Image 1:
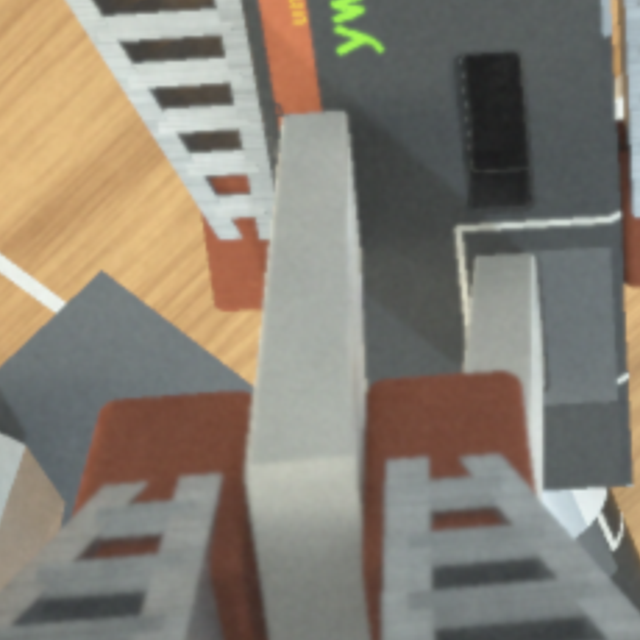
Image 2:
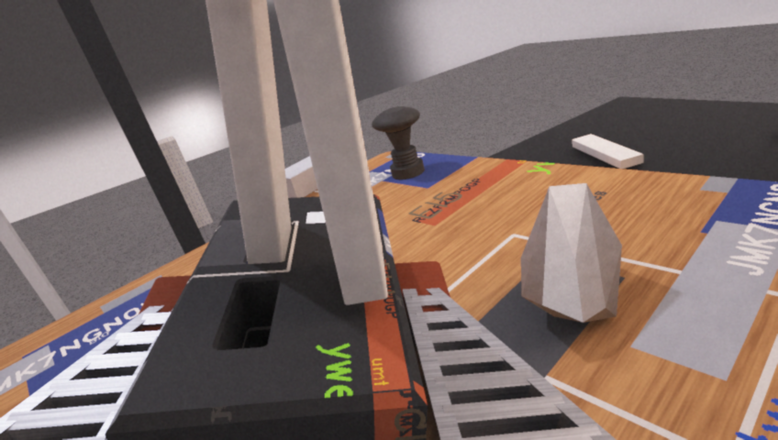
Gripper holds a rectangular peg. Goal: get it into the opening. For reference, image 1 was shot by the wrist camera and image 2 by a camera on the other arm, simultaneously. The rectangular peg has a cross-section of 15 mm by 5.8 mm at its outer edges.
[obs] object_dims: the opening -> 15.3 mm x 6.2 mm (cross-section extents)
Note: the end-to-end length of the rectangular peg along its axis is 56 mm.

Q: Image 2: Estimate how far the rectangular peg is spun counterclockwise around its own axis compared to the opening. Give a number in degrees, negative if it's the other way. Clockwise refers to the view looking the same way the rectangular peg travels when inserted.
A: -2
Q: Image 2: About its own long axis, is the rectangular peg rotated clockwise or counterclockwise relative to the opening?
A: Clockwise
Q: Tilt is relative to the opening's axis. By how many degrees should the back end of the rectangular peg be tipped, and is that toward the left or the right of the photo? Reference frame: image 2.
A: 8°, toward the right.
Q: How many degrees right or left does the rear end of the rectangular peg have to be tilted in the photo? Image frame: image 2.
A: 8° right.
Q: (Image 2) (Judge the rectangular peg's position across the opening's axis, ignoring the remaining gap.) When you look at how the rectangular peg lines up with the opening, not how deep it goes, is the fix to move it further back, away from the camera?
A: No
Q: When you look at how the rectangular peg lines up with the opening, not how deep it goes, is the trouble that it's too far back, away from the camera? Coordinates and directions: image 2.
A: Yes
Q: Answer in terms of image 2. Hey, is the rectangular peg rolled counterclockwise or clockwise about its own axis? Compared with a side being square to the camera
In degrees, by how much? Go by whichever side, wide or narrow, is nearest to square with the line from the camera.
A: Clockwise, 5°
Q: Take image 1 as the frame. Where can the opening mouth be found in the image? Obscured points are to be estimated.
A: [492, 133]
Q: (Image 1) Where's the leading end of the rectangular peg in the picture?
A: [322, 189]
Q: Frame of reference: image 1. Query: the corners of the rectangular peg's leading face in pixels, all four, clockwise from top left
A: [281, 115], [346, 110], [360, 259], [299, 265]
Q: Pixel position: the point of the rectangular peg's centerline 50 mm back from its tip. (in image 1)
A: [315, 513]
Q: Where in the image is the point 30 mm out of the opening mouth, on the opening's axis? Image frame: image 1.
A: [477, 284]
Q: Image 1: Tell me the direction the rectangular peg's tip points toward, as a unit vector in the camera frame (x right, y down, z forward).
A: [-0.14, -0.40, 0.90]
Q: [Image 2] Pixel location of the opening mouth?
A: [251, 308]
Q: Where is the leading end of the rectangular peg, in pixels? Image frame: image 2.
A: [364, 271]
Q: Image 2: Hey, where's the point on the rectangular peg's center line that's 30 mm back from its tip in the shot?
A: [321, 54]
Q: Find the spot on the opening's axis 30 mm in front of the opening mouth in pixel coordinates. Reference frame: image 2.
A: [214, 83]
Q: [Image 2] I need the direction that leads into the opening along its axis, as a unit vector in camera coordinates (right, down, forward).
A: [0.00, 0.90, 0.43]
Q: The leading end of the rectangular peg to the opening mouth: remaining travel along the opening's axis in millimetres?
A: 3 mm
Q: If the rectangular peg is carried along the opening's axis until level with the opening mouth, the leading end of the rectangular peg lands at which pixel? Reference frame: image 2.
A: [365, 287]
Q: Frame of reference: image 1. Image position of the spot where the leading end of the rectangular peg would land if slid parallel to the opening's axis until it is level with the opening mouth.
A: [326, 176]
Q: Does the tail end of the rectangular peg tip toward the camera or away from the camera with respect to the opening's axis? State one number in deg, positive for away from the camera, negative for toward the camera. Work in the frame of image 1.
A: -3
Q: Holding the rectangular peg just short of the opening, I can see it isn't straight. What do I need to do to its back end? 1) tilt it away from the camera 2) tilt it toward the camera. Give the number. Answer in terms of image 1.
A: 1
